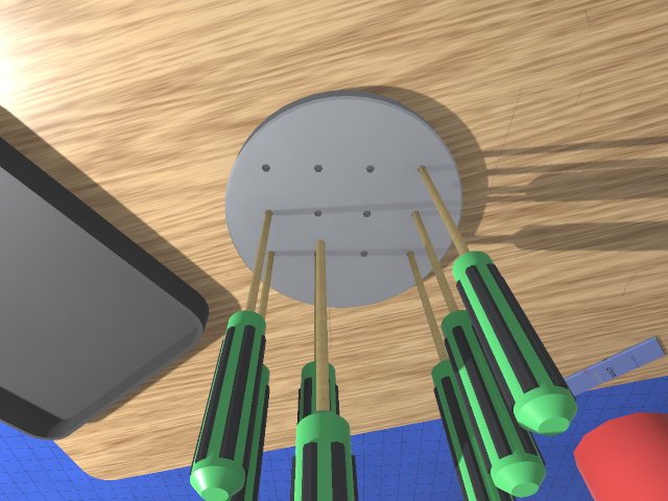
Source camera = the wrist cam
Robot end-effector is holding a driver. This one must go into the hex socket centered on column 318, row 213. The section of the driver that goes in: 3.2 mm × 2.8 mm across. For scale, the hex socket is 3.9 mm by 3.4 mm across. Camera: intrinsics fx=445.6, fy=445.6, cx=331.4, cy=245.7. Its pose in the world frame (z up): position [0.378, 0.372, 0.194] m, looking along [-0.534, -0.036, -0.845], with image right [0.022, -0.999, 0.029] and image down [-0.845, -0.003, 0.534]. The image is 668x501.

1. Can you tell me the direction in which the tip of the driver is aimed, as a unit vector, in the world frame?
[0.00, 0.00, -1.00]
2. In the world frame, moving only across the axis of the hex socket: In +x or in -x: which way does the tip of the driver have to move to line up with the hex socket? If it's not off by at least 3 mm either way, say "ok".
-x
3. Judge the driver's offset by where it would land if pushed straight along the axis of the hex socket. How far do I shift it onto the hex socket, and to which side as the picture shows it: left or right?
0.9 mm to the left
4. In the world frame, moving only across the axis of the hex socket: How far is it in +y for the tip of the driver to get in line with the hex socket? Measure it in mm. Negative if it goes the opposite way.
+0.7
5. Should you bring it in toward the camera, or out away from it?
Out away from it
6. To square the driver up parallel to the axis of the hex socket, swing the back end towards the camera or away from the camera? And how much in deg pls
0°
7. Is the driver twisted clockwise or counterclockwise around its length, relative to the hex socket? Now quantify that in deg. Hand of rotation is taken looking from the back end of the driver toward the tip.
Can't tell exactly from this view: somewhere between 36° clockwise and 5° counterclockwise. I'd look again from closer, or from another side.
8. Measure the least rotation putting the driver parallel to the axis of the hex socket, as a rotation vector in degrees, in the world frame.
[0, 0, 0]
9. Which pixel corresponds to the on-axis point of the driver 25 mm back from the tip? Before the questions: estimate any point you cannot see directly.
[321, 283]
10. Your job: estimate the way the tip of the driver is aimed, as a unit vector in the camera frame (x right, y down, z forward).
[-0.03, -0.53, 0.84]
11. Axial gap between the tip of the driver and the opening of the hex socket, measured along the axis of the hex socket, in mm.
41.7 mm
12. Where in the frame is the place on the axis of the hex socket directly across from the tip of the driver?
[318, 264]
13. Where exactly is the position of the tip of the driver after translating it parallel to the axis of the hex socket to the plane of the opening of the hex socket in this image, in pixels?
[319, 194]
